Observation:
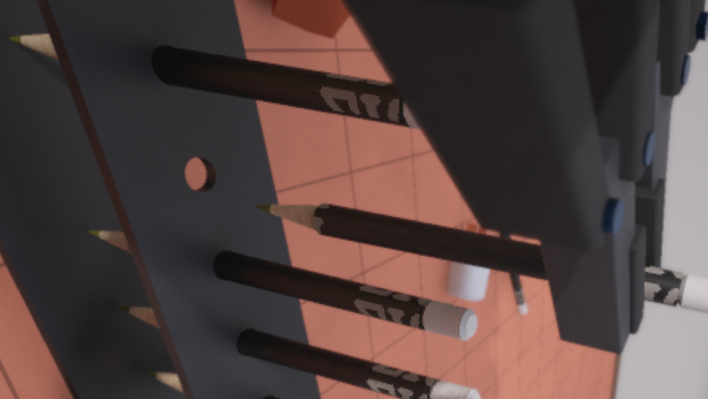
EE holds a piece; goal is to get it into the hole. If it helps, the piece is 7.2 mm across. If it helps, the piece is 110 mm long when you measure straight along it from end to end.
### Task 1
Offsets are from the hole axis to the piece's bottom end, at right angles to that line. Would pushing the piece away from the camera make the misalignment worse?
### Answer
Yes
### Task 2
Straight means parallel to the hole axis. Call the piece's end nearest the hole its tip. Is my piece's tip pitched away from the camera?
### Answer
No.
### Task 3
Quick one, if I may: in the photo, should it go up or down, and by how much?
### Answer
Up, 4 mm
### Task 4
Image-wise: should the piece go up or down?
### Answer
Up
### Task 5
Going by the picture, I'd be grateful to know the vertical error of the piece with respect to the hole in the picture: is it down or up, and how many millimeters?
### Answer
Down, 4 mm
